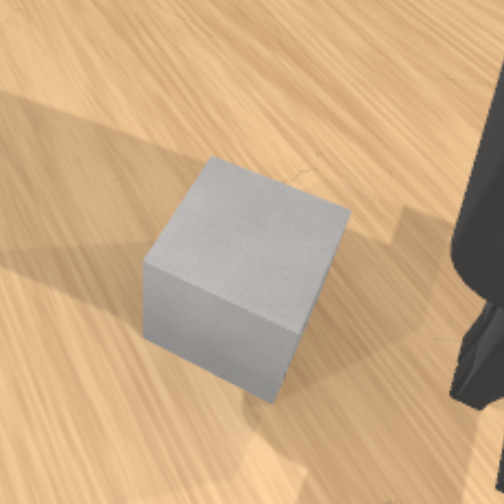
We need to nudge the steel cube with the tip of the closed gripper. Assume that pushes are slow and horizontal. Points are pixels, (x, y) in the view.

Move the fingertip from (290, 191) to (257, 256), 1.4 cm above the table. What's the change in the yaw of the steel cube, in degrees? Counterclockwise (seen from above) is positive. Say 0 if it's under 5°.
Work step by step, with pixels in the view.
In the view, it goes mostly down.
The center of mass is at (241, 277). Projected to the push's height, it's at (239, 288).
The push's line passes through the center of mass.
Pushing down, through the center of mass, slides it with almost no turn.
Answer: 0
